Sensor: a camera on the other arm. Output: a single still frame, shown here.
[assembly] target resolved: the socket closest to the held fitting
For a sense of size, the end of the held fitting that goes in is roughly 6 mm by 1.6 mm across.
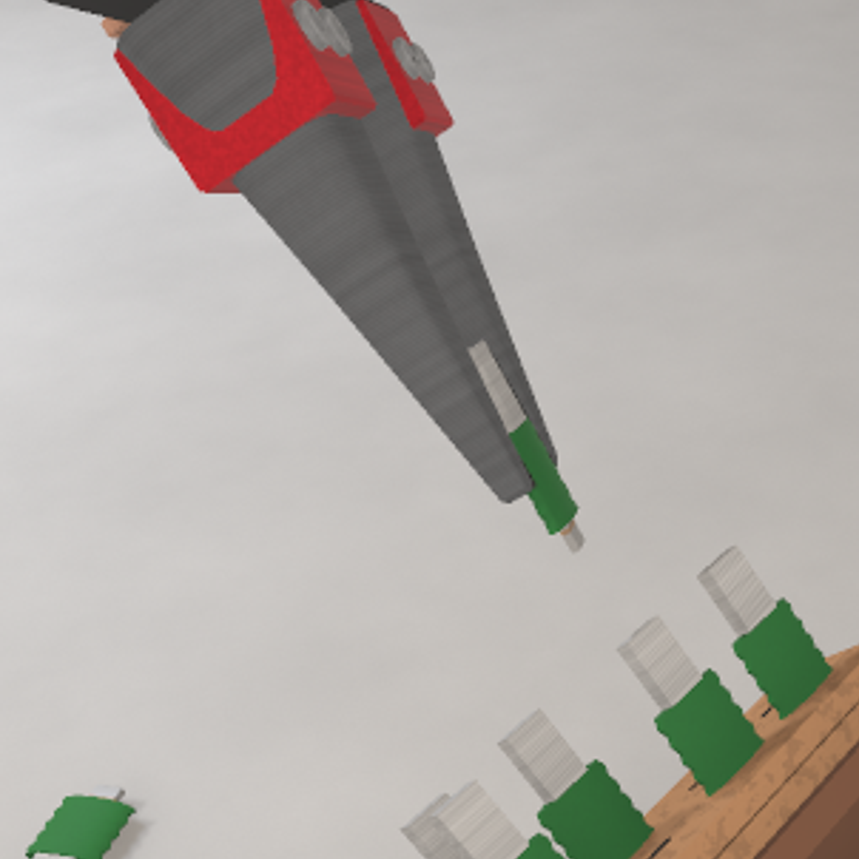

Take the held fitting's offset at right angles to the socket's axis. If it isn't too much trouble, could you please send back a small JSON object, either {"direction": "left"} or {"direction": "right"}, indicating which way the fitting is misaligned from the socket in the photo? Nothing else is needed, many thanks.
{"direction": "right"}
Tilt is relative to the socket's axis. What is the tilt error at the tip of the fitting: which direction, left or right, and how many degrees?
Left, 7°
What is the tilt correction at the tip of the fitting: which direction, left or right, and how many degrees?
Right, 7°
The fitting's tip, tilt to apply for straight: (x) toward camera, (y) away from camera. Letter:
x
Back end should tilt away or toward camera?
away
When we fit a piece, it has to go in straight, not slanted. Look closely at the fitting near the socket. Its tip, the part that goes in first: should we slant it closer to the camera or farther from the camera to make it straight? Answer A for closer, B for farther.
A
